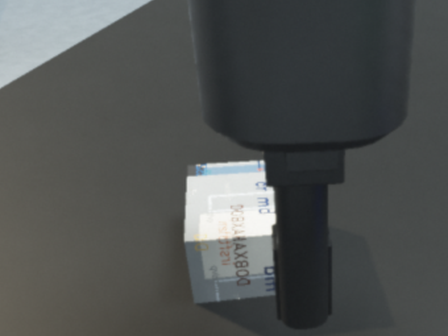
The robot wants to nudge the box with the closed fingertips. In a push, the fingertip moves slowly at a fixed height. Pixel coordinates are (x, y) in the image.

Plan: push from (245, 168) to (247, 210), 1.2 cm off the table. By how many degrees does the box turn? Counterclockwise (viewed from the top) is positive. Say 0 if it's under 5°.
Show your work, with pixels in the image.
In the image, it goes mostly down.
The center of mass is at (246, 226). Projected to the push's height, it's at (247, 237).
The push's line passes through the center of mass.
Pushing down, through the center of mass, slides it with almost no turn.
Answer: 0
